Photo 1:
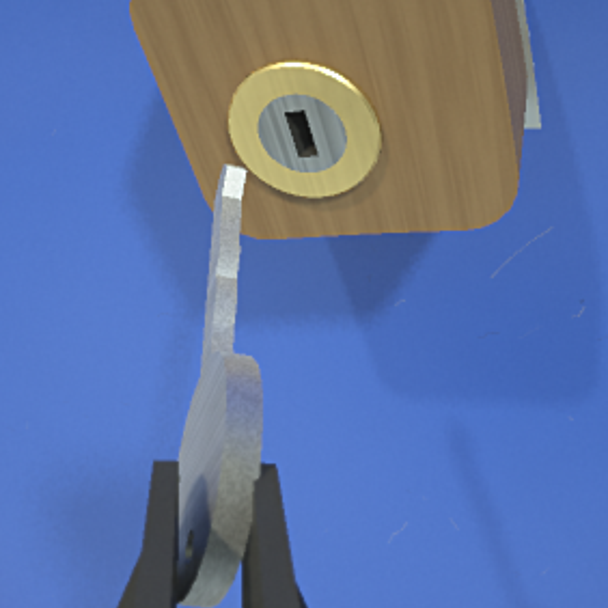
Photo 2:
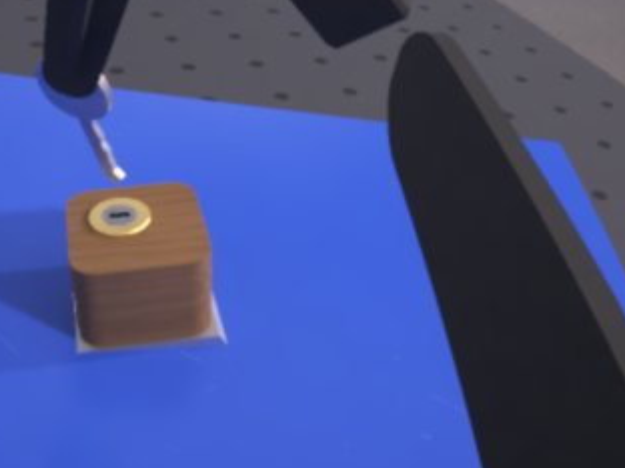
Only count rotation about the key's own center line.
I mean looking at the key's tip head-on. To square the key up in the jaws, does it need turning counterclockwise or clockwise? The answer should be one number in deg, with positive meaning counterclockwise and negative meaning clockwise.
-12
